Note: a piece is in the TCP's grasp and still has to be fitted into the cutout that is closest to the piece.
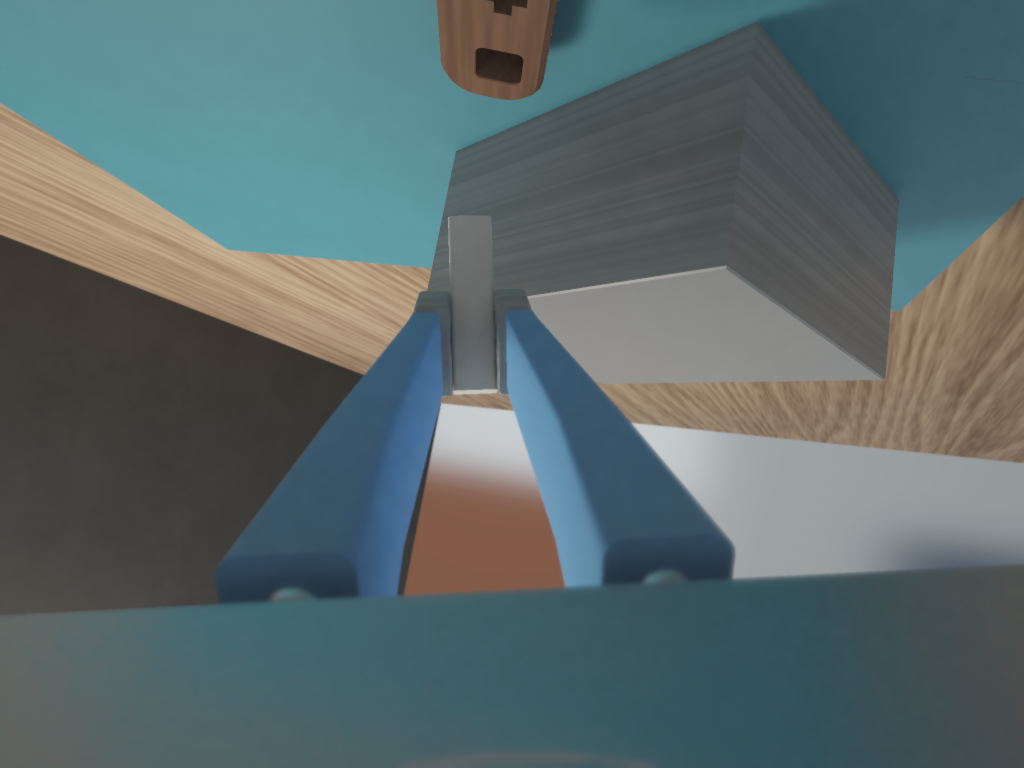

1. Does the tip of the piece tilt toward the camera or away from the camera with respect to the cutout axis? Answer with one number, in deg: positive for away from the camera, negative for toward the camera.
-3
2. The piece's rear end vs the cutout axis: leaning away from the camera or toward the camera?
away
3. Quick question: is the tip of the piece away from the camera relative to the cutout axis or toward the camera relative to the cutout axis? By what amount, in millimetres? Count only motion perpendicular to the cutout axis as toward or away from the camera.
away, 3.2 mm
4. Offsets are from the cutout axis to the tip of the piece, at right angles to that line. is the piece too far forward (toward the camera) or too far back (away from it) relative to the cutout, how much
too far back, 3.2 mm
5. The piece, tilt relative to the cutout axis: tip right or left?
left
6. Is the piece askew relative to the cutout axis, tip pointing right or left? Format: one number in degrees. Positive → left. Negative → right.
+13
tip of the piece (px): (469, 222)
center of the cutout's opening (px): (498, 67)
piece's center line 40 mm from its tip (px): (474, 367)
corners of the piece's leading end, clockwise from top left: (447, 215), (491, 215), (490, 229), (449, 230)
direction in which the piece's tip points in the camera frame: [-0.04, -0.99, 0.10]
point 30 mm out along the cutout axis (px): (479, 164)
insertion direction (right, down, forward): [0.17, -0.97, 0.18]
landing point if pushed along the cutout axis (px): (499, 74)
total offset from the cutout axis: 3.3 mm
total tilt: 13°
